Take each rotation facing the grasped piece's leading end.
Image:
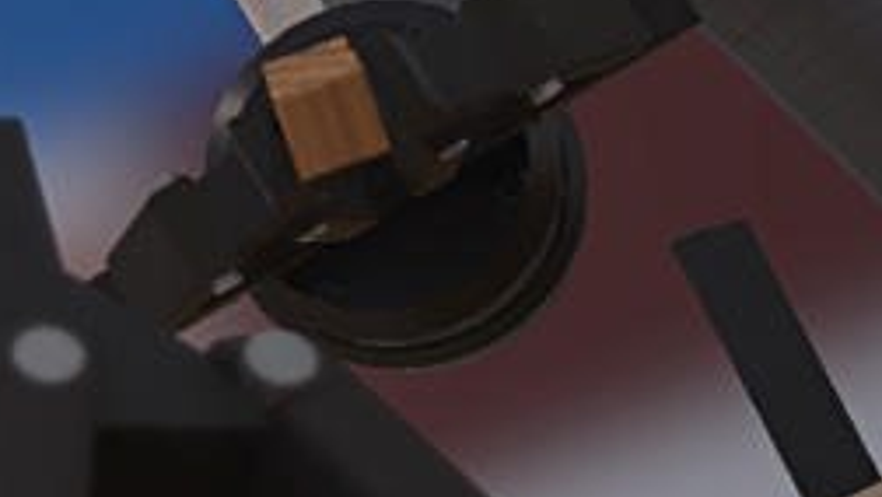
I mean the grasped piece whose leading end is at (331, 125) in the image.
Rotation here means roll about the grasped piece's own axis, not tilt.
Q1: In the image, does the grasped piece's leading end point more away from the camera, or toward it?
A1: toward

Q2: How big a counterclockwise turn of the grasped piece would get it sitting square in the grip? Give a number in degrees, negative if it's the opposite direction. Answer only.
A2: 13.1

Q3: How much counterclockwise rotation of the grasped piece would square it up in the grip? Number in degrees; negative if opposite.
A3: 13.1
